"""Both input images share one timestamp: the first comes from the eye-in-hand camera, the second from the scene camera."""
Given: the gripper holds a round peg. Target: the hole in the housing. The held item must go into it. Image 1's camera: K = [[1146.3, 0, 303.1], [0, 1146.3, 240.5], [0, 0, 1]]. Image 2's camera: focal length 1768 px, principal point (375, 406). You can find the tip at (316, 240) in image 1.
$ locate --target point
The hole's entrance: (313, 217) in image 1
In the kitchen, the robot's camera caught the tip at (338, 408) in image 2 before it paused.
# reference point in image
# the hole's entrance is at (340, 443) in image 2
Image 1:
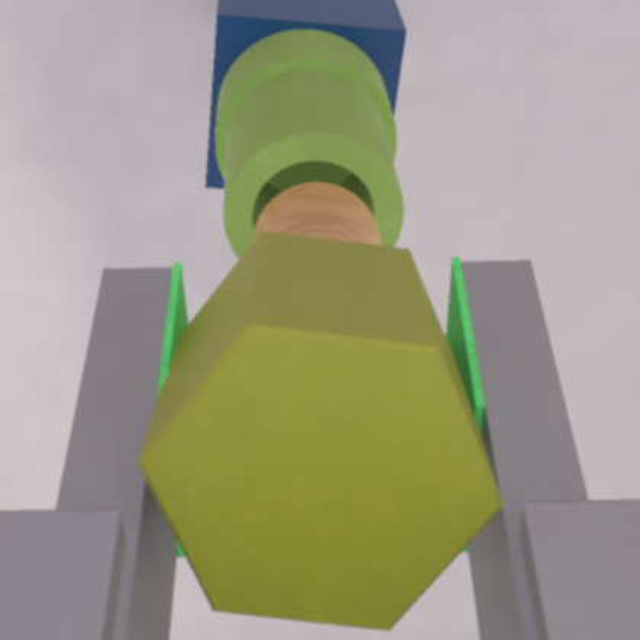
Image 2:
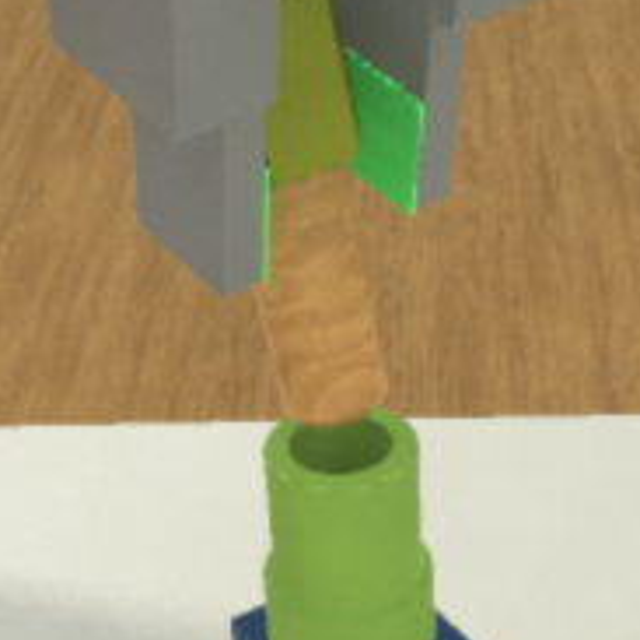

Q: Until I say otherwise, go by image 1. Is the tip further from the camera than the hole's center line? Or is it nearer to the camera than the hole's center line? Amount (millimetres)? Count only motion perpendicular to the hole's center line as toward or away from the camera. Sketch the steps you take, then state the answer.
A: Image 1: tip at (316, 240), hole at (313, 217)
Image 2: tip at (338, 408), hole at (340, 443)
Let g be the gap along the axis, d the offset away from image 1's camera, and s the offset to the right in image 1
s ≈ 0.0 mm
In image 1 it looks 3.4 mm out along the axis: 0.46 g + 0.89 d = 3.4
In image 2 it looks 6.2 mm out along the axis: 0.83 g - 0.42 d + 0.37 s = 6.2
Solving: g = 7.5 mm, d = 0.0 mm
Final answer: 0.0 mm
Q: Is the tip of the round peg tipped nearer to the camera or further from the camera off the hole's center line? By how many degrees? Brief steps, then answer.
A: Tip at (316, 240)
50 mm back along its center line: (319, 373)
If it were straight, that would be at (339, 458)
The difference has a component of 79.5 px nearer to the camera
At about 7.61 px/mm, that's 79.5 / 7.61 = 10.4 mm
Its back end leans asin(10.4 / 50) = 12° that way, so its tip points further from the camera
Final answer: Further, 12°
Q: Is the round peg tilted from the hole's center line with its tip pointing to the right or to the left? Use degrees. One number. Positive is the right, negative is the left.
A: 1
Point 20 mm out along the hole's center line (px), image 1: (320, 283)
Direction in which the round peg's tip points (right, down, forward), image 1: [0.00, -0.28, 0.96]
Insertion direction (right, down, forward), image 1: [-0.04, -0.47, 0.88]
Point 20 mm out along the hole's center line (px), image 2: (334, 346)
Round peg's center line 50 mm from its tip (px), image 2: (274, 133)
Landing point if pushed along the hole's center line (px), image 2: (340, 443)
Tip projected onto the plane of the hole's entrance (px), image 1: (313, 217)
